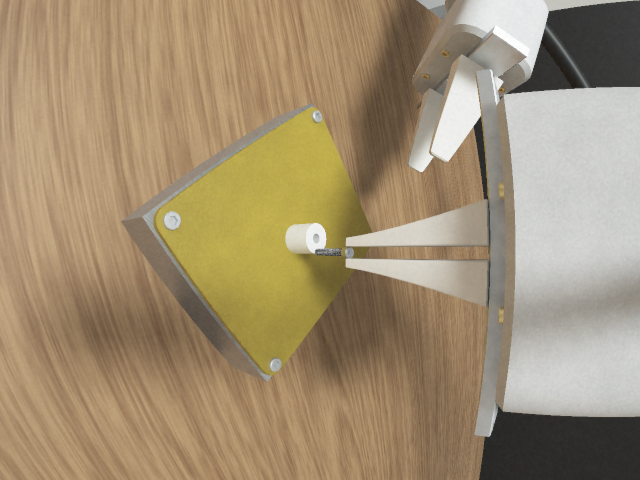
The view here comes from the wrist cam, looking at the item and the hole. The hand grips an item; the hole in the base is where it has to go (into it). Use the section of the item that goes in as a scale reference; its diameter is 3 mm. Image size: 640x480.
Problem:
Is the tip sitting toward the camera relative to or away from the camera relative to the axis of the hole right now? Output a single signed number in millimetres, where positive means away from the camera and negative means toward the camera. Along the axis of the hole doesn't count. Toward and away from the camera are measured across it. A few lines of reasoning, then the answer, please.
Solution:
Tip at (317, 251), hole at (316, 238)
Gap along the axis ≈ 1.3 mm
Pushed straight in, it lands at (315, 251)
Its miss has a component of 1.3 px toward the camera
Scale that way ≈ 1.61 px/mm
Offset = 1.3 / 1.61 = 0.8 mm
=> -0.8
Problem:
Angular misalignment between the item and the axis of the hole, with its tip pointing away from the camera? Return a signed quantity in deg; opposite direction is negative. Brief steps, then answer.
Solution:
Tip at (317, 251)
10 mm back along its center line: (334, 252)
If it were straight, that would be at (336, 252)
The difference has a component of 1.8 px toward the camera
At about 1.6 px/mm, that's 1.8 / 1.6 = 1.1 mm
Its rear end leans asin(1.1 / 10) = 6° that way, so its tip points away from the camera
=> 6
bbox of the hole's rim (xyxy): [312, 233, 319, 243]
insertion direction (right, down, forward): [-0.75, 0.01, 0.66]
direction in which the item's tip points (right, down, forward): [-0.67, 0.01, 0.74]
